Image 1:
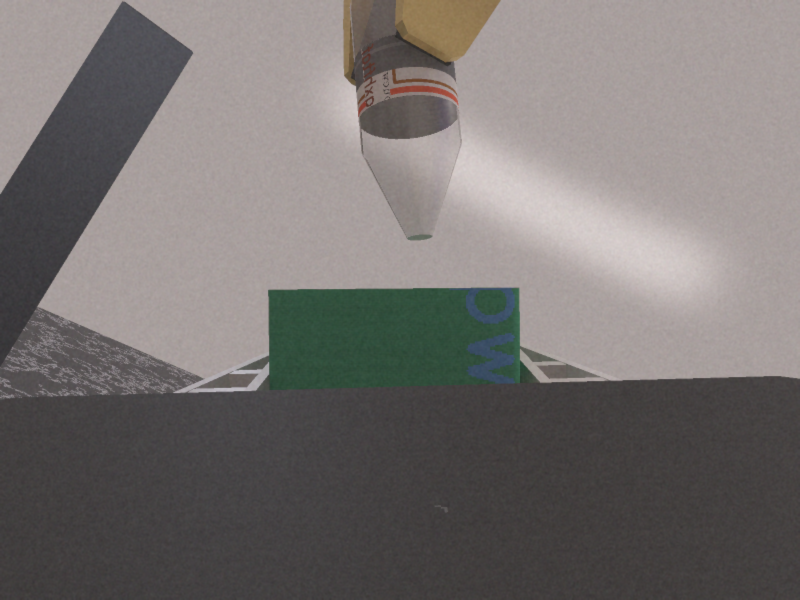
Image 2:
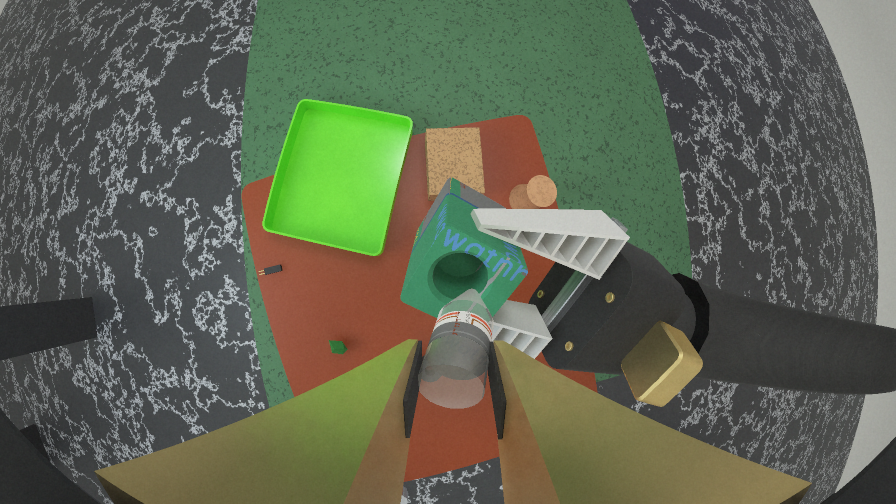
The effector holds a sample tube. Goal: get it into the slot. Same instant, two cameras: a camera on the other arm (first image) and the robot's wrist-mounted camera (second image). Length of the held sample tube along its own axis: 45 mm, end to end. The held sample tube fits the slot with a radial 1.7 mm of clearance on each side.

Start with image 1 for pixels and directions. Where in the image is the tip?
(419,237)

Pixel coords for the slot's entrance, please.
(410,288)

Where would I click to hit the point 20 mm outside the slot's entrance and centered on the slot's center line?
(409,180)

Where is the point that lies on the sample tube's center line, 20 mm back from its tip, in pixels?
(410,131)

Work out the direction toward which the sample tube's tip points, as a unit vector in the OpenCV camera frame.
[0.09, 0.99, -0.12]

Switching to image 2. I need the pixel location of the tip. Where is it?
(472,293)

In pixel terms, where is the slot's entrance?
(460,280)

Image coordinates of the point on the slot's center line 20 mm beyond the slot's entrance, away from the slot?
(460,311)

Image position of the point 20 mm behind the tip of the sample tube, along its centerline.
(464,329)

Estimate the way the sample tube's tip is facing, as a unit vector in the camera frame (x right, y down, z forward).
[0.18, -0.47, 0.87]

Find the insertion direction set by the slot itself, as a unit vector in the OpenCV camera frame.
[0.03, -0.47, 0.88]

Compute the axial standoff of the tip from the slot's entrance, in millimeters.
9.1 mm

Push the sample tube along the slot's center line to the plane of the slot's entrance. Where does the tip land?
(471,280)

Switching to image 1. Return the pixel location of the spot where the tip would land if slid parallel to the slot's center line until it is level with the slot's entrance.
(420,288)

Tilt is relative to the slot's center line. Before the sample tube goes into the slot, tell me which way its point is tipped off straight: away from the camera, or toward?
Toward

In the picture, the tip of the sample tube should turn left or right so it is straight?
left

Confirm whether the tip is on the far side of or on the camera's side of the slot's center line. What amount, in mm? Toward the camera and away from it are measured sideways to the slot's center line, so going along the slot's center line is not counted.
camera's side, 3.8 mm

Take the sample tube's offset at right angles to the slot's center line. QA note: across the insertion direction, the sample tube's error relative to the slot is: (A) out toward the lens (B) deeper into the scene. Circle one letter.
A

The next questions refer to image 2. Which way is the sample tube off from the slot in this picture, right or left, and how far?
Right, 4.2 mm

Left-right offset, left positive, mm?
-4.2 mm
